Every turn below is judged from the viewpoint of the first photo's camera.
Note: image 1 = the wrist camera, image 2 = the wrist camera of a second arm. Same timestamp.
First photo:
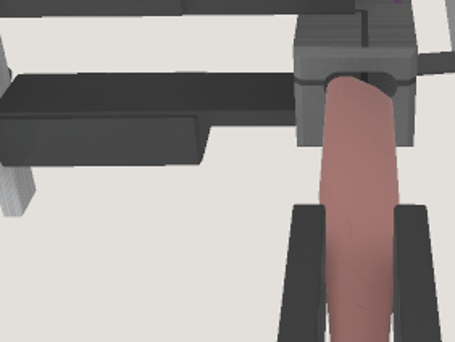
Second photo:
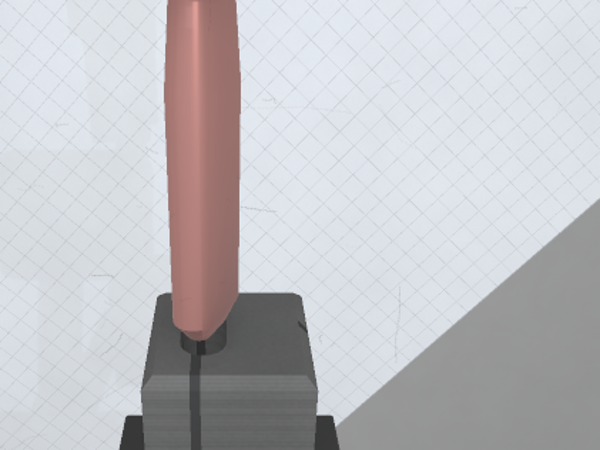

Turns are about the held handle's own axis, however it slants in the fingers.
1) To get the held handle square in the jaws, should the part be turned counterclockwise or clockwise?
counterclockwise
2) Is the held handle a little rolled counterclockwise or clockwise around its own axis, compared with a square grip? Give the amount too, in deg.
26° clockwise
